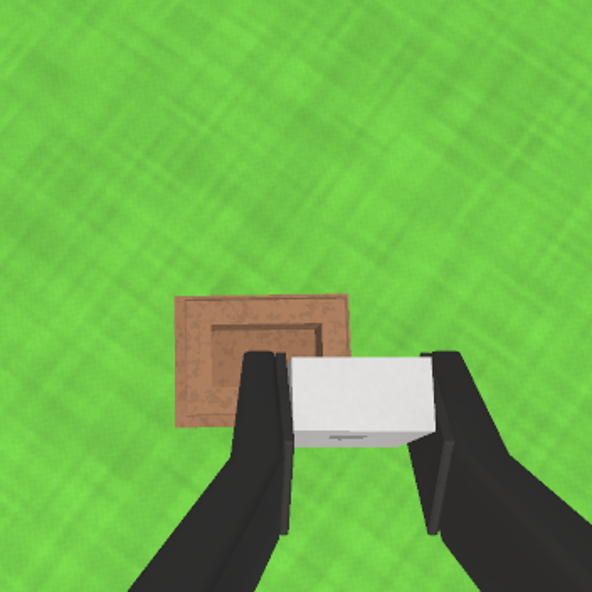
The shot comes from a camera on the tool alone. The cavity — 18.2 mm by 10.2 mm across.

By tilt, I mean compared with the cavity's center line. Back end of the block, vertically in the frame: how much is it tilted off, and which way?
5.5°, up

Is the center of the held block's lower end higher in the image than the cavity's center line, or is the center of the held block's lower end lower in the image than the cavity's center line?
lower

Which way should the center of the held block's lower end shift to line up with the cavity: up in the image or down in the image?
up

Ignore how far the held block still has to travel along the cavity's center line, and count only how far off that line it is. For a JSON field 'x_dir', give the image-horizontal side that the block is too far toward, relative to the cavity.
right

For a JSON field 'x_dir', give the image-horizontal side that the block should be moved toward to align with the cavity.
left

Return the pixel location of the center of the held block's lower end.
(335, 416)

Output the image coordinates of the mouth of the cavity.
(267, 355)

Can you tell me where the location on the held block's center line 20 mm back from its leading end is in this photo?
(356, 398)

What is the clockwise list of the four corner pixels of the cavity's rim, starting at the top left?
(210, 324), (321, 323), (324, 385), (211, 387)

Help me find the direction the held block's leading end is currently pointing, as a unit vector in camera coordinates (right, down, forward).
[-0.01, 0.29, 0.96]

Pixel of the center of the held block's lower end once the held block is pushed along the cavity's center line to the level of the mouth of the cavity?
(318, 418)

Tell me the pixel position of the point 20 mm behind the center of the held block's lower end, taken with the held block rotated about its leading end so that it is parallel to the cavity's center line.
(355, 414)
